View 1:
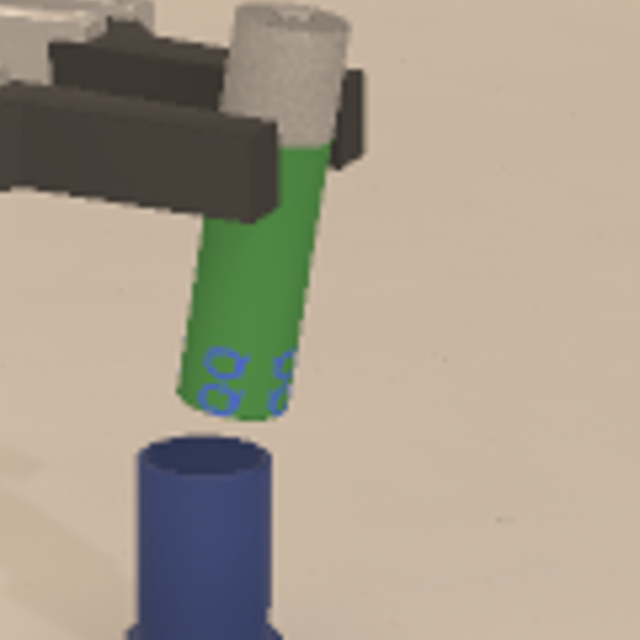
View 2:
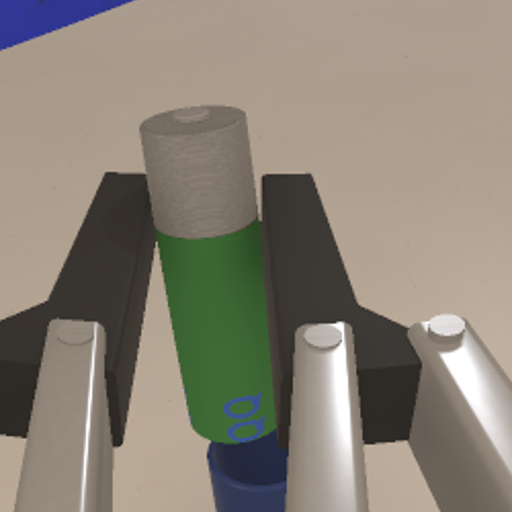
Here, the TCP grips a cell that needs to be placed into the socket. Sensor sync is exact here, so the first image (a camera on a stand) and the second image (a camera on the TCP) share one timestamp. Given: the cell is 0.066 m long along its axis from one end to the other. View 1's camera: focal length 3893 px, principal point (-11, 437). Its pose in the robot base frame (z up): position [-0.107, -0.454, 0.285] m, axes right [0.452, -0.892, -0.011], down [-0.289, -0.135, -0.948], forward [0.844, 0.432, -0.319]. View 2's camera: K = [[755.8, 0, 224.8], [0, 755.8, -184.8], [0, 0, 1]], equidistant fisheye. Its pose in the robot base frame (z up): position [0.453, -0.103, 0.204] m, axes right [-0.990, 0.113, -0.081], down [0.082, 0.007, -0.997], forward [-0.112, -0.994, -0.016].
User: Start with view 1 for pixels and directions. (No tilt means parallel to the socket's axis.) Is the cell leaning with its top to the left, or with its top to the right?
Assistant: Top to the right
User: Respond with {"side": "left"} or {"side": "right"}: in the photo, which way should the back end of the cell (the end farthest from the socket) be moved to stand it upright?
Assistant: {"side": "left"}
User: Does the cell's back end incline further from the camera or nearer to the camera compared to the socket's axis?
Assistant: nearer
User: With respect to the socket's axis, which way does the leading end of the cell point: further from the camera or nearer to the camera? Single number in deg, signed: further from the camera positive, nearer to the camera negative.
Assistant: 2
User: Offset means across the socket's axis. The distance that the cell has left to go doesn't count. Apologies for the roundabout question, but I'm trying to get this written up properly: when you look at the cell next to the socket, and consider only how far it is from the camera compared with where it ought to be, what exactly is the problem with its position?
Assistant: It's too far from the camera
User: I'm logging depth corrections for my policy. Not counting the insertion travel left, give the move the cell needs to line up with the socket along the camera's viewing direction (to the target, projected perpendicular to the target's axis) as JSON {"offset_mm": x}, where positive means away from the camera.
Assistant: {"offset_mm": -2.6}
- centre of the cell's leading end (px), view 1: (231, 401)
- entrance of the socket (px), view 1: (204, 456)
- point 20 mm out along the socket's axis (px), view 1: (205, 338)
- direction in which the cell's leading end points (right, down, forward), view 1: [-0.13, 0.93, 0.35]
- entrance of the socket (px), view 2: (263, 450)
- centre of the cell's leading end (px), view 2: (237, 416)
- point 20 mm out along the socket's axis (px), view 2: (257, 385)
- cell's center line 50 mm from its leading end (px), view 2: (203, 198)
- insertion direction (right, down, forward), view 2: [0.08, 1.00, 0.02]
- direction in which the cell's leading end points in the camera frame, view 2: [0.12, 0.99, -0.12]
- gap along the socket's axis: 8.6 mm
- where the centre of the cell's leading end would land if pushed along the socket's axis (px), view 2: (240, 443)
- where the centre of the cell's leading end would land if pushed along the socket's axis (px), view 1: (231, 451)
